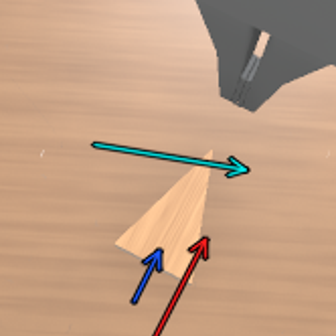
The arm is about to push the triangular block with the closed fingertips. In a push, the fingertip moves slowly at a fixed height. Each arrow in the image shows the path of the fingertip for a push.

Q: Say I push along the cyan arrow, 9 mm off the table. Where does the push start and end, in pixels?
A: From (94, 144) to (245, 169)

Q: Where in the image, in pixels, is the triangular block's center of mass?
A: (172, 226)

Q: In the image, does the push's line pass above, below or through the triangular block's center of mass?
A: Above it

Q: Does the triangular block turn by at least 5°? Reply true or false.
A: true
